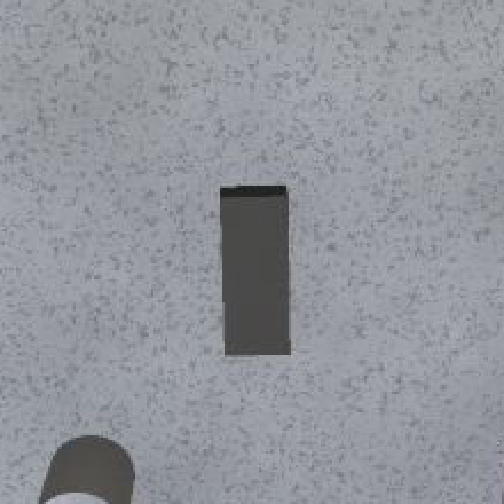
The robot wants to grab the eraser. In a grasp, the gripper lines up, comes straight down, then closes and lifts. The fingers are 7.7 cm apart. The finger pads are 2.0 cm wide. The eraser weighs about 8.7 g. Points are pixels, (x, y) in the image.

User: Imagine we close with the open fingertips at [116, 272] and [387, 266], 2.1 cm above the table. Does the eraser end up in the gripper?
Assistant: No
